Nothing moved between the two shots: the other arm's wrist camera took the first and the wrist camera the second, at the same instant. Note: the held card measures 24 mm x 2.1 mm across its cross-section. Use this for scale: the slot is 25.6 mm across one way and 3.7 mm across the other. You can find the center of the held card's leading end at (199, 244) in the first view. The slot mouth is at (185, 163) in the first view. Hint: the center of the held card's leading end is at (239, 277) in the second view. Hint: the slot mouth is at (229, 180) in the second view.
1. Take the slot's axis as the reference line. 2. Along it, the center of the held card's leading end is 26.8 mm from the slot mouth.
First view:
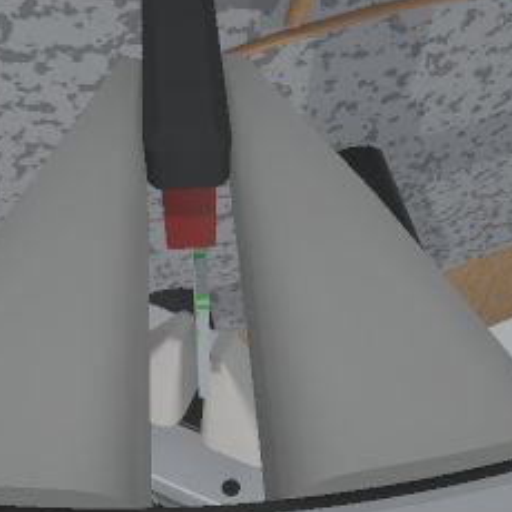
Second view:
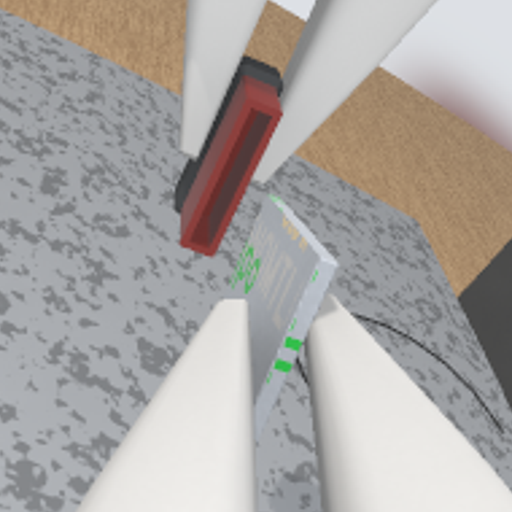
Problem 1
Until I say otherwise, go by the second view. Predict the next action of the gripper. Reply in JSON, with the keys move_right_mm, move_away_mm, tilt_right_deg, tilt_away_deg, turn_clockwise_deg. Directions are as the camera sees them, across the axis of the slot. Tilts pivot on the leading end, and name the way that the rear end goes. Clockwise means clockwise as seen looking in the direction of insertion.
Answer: {"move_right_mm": -0.4, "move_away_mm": -3.0, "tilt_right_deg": -6, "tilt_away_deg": 12, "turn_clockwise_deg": 0}

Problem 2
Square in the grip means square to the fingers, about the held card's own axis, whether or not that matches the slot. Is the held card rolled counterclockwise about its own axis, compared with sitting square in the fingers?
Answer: No

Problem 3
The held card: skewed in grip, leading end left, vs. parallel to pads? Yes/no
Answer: Yes
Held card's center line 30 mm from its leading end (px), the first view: (201, 344)
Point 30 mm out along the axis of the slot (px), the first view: (190, 265)
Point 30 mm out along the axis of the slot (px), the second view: (235, 269)
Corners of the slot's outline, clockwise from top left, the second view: (251, 107), (272, 116), (209, 249), (189, 241)
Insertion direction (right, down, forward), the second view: [-0.02, -0.51, 0.86]
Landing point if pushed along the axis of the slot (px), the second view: (233, 197)
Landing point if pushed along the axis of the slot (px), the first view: (197, 149)
